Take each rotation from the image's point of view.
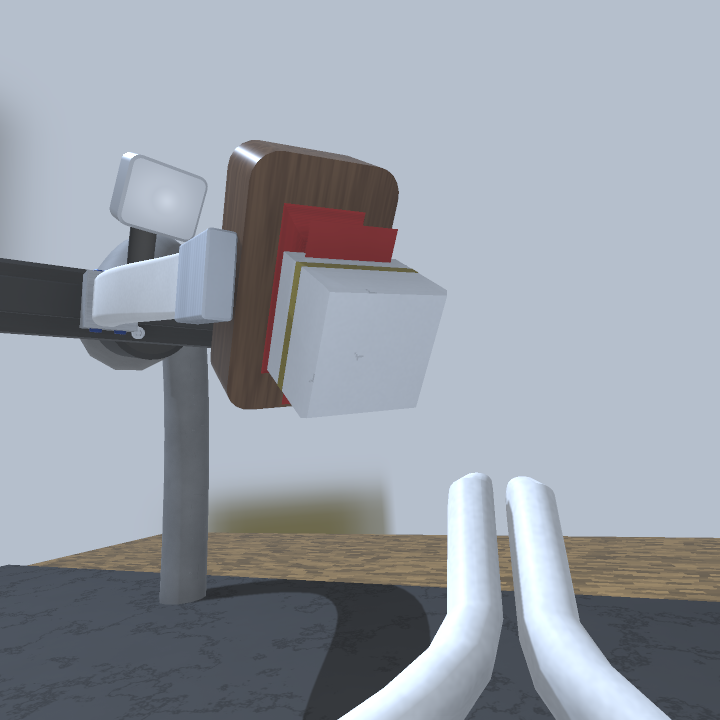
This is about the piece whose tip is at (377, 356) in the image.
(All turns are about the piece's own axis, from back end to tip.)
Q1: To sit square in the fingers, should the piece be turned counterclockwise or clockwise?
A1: Clockwise
